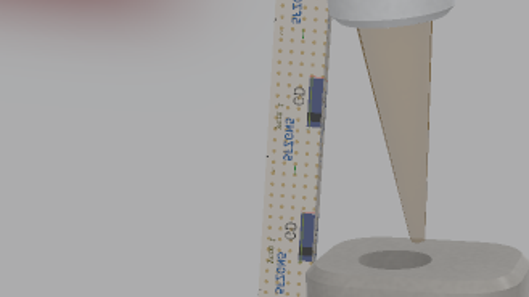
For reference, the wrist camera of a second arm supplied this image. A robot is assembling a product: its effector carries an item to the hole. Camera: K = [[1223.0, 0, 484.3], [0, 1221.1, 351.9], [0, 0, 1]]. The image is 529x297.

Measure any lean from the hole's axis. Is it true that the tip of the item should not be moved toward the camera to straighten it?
No
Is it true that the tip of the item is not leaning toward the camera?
Yes
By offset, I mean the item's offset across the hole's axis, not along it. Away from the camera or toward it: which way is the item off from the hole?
toward
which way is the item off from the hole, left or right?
right
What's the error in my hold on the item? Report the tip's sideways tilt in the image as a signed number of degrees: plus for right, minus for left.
5.4°
